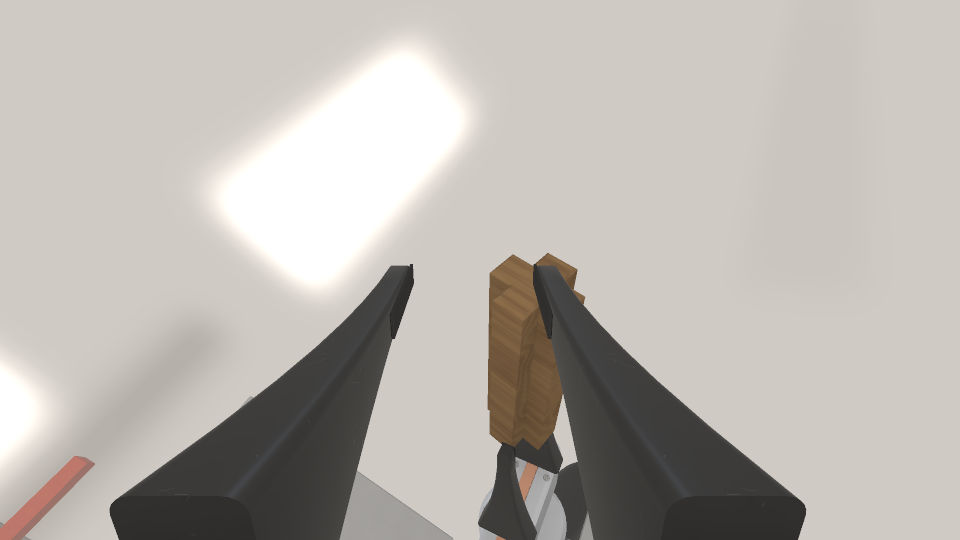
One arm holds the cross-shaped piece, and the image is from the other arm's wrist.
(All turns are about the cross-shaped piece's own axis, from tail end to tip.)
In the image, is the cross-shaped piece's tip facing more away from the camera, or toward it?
toward
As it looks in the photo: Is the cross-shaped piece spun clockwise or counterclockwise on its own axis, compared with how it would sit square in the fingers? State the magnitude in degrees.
16° clockwise
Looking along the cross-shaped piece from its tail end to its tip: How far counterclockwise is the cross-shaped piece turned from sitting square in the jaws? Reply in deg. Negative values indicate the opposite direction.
16
